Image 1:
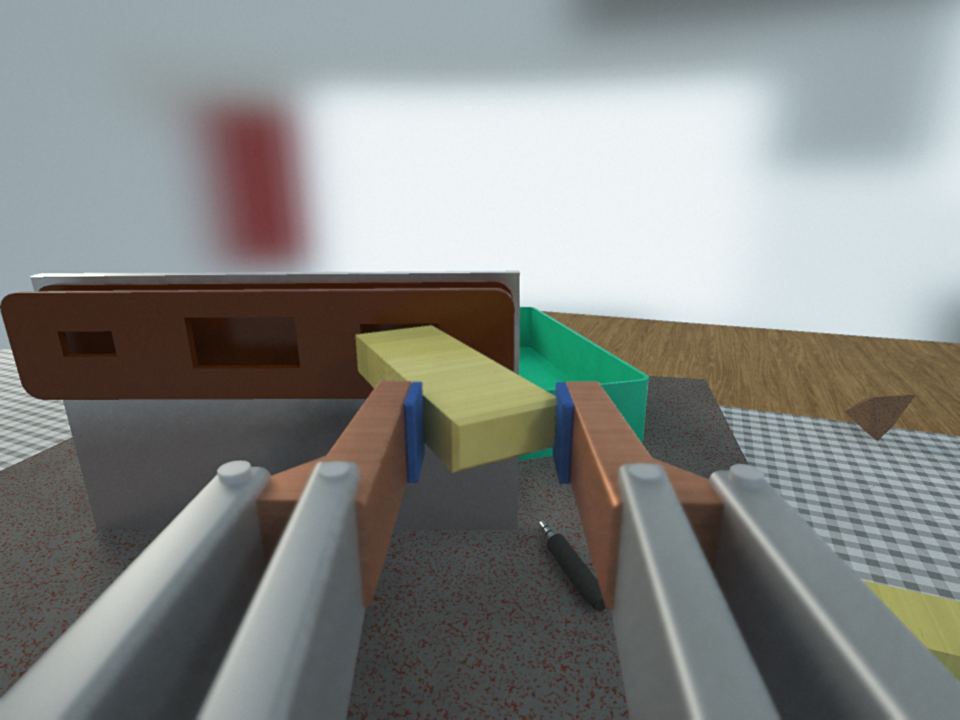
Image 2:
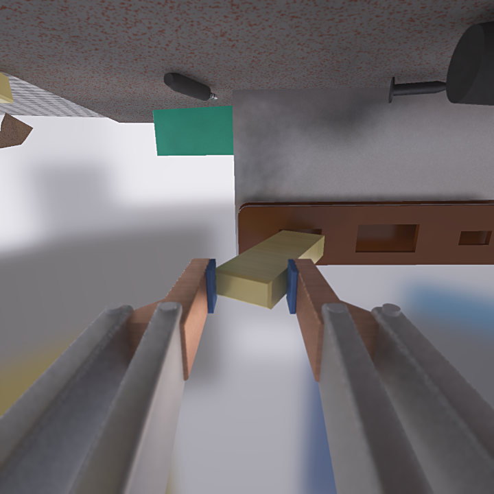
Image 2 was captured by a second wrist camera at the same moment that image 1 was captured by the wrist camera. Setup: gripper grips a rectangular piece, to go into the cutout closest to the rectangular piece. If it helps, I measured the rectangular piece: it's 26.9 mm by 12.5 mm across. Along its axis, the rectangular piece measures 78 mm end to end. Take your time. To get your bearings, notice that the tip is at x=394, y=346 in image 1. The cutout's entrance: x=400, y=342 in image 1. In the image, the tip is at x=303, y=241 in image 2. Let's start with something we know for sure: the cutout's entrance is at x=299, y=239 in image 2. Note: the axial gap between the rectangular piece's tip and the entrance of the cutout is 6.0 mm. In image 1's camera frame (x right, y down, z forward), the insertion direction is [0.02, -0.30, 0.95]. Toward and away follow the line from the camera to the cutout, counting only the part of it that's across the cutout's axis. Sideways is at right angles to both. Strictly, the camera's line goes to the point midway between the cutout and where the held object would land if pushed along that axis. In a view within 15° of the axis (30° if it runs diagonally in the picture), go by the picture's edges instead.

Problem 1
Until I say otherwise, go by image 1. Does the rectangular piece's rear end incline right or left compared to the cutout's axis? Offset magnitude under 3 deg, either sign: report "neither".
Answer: right

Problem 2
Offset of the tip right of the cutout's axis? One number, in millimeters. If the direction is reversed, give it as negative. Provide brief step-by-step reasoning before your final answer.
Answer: Tip at x=394, y=346, cutout at x=400, y=342
Gap along the axis ≈ 6.0 mm
Pushed straight in, it lands at x=397, y=342
Its miss has a component of 2.8 px left
Scale that way ≈ 2.86 px/mm
Offset = 2.8 / 2.86 = 1.0 mm
Answer: -1.0
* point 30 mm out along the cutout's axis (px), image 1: x=384, y=369
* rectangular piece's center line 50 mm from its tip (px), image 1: x=455, y=394
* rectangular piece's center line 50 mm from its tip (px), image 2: x=269, y=267
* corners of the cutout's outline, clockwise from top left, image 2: x=278, y=229, x=322, y=228, x=320, y=248, x=278, y=249
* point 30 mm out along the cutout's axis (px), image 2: x=308, y=254
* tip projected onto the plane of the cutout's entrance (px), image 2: x=301, y=239

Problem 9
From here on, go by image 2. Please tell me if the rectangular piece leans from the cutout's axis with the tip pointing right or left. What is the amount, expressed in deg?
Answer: right, 24 deg

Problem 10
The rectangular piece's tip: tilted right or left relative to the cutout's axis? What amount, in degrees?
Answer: right, 24 deg
